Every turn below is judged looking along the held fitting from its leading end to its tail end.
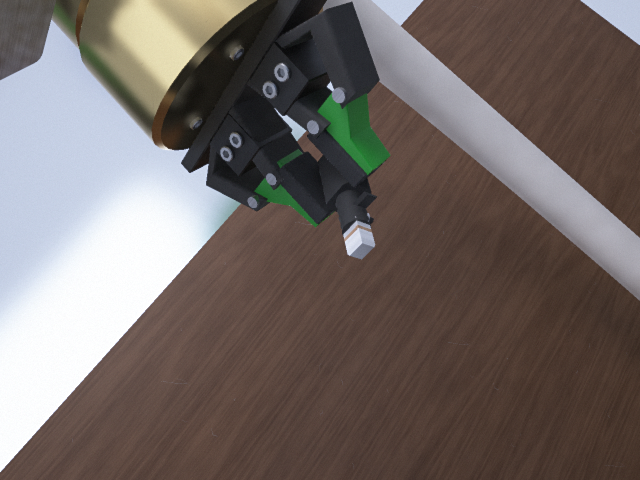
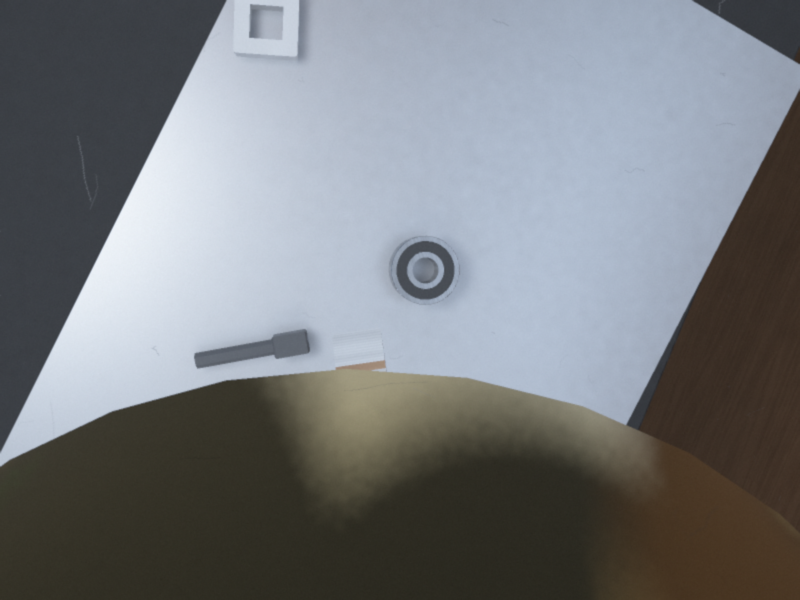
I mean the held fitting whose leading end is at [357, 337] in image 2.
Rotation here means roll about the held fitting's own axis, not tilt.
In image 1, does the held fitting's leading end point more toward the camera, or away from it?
Toward
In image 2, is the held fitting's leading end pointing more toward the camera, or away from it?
Away
